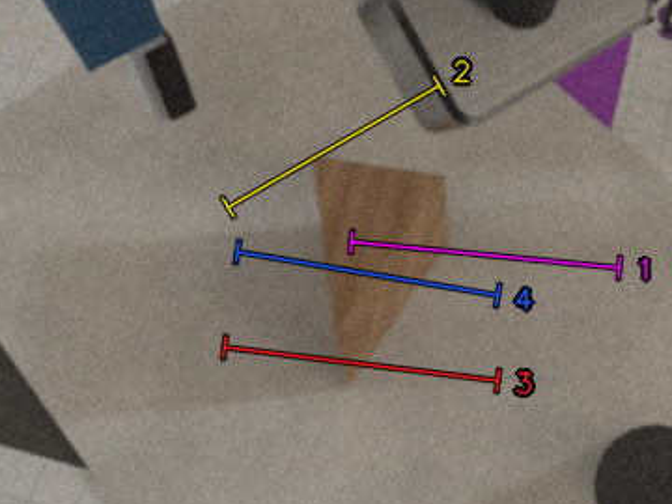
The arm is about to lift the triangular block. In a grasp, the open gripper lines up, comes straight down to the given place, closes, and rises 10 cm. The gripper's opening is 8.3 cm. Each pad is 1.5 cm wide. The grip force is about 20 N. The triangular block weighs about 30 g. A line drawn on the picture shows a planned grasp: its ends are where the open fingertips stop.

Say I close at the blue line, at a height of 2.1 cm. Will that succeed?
Yes
